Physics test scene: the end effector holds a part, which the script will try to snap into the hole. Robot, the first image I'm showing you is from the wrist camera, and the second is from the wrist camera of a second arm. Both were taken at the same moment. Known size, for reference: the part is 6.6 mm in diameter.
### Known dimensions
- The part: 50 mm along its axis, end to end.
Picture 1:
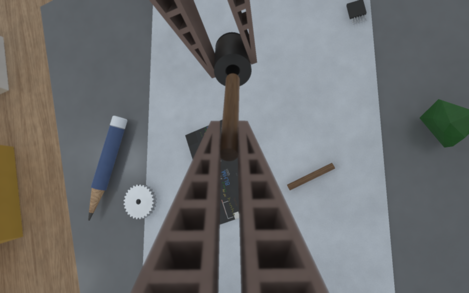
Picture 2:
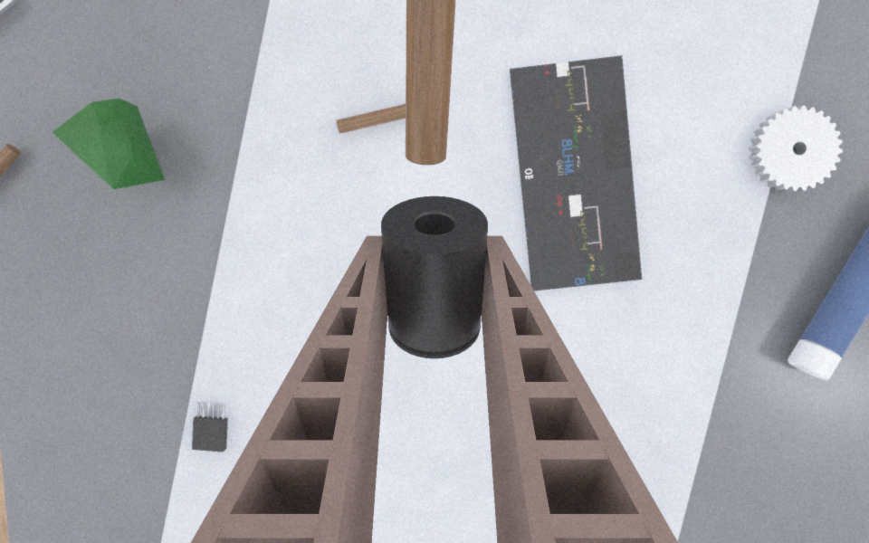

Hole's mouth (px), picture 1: [232, 71]
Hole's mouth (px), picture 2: [434, 222]
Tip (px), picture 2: [425, 155]
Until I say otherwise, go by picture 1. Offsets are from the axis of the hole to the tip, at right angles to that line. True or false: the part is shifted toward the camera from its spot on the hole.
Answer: True
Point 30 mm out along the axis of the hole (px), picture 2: [434, 53]
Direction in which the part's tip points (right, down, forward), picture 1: [0.02, -0.71, 0.71]
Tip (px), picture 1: [232, 79]
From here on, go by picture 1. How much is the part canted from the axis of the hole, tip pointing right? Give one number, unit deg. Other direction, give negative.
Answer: 2.6
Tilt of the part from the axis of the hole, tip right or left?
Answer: Right
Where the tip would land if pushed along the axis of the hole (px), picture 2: [426, 235]
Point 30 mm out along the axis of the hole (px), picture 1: [233, 105]
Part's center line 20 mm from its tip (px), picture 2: [430, 21]
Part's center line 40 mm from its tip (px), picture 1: [229, 136]
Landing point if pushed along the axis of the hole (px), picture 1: [232, 63]
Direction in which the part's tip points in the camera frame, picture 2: [-0.04, 0.78, 0.63]
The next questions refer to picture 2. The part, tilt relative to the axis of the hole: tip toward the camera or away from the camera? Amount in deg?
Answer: Away, 1.0 deg
